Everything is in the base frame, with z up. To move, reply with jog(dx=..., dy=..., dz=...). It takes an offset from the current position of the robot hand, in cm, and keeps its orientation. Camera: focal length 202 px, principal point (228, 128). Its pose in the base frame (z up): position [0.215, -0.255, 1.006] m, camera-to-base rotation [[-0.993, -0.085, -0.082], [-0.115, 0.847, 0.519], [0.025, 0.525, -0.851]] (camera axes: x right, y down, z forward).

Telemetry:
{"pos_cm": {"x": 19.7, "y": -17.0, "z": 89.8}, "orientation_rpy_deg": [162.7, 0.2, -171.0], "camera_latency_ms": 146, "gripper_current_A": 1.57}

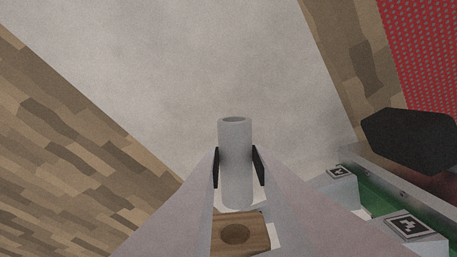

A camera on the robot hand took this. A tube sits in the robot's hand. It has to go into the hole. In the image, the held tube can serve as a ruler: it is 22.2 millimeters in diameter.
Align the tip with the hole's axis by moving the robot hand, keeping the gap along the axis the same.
jog(dx=0.3, dy=0.2, dz=-0.3)
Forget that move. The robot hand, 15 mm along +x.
jog(dx=1.5, dy=0.0, dz=0.0)
